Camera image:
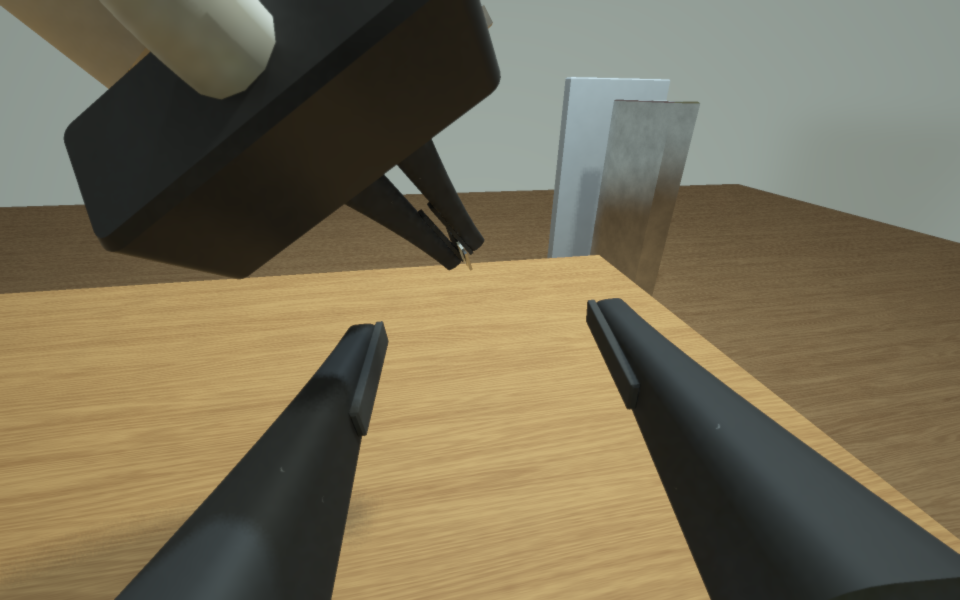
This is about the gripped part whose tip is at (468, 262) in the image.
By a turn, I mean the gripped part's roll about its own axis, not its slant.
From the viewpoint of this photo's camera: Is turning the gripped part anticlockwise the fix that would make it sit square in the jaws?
yes
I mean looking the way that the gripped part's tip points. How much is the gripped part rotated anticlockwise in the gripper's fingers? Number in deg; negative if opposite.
19
